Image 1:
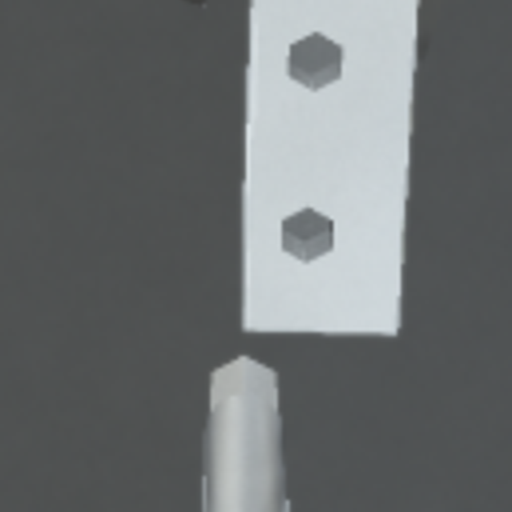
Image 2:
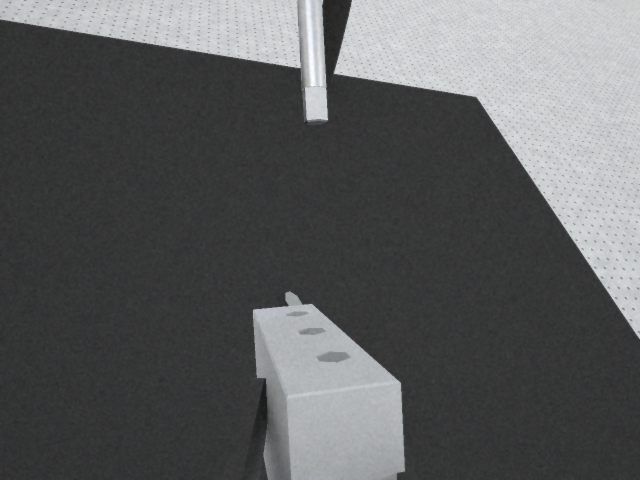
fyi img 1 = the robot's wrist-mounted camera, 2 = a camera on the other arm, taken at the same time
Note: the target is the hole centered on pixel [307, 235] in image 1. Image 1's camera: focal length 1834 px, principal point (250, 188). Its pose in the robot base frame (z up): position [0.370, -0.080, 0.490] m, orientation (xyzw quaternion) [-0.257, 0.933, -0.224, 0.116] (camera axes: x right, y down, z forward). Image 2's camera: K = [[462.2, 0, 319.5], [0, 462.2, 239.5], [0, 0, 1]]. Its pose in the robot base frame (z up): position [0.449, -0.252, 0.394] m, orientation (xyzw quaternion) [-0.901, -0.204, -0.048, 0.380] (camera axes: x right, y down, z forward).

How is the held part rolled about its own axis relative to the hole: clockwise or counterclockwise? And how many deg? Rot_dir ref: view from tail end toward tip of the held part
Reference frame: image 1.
2° counterclockwise

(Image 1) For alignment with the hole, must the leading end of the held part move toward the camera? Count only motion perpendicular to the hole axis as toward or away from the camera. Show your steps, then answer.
Image 1: tip at (244, 388), hole at (307, 235)
Image 2: tip at (315, 123), hole at (296, 313)
Let g be the gap along the axis, d the offset away from image 1's camera, and s the offset to the right in image 1
s ≈ -8.3 mm
In image 1 it looks 14.6 mm out along the axis: 0.33 g + 0.94 d + 0.05 s = 14.6
In image 2 it looks 56.6 mm out along the axis: 0.98 g + 0.2 d - 0.05 s = 56.6
Solving: g = 58.2 mm, d = -4.5 mm
Final answer: No

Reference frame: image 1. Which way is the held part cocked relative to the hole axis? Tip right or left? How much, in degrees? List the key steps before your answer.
Tip at (244, 388)
20 mm back along its center line: (244, 477)
If it were straight, that would be at (244, 477)
The difference has a component of 0.0 px left
At about 10.96 px/mm, that's 0.0 / 10.96 = 0.0 mm
Its tail end leans asin(0.0 / 20) = 0° that way
Final answer: 0°
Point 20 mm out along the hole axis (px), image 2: (293, 250)
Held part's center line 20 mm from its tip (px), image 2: (312, 55)
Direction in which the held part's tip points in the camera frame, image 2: [0.05, 1.00, 0.05]
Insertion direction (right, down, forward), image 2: [0.05, 1.00, 0.05]
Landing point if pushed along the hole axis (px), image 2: (326, 313)
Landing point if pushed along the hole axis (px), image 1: (243, 208)

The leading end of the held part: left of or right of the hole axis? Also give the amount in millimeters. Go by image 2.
9.2 mm right

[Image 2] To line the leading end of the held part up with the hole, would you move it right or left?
Left
